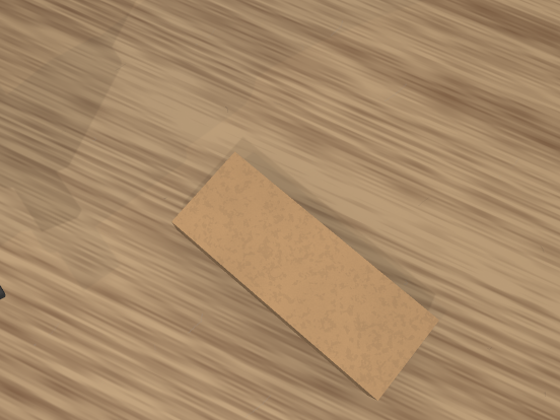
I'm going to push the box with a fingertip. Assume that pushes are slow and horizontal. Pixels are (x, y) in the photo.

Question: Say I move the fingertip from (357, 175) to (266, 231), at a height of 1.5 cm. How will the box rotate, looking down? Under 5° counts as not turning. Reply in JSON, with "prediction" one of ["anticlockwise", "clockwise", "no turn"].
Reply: {"prediction": "anticlockwise"}
